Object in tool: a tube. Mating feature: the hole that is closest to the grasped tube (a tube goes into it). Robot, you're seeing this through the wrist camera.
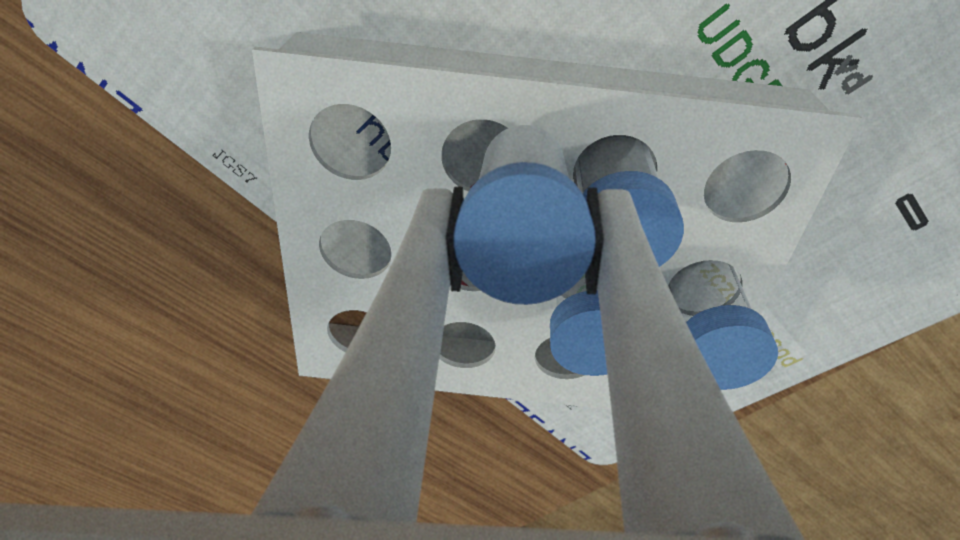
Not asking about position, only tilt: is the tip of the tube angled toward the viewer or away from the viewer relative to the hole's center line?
Away

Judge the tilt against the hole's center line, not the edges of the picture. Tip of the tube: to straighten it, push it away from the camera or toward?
Toward

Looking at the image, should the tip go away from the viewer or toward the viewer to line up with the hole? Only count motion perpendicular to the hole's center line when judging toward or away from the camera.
Away
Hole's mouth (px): [482, 158]
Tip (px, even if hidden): [523, 164]
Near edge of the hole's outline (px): [484, 119]
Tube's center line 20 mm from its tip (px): [523, 189]
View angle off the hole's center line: 27.6 degrees
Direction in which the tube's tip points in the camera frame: [0.07, -0.42, 0.91]
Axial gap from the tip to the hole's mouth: 8 mm
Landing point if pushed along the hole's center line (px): [524, 149]
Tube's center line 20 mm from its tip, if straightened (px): [523, 209]
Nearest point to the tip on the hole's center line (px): [480, 173]
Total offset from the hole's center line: 11 mm
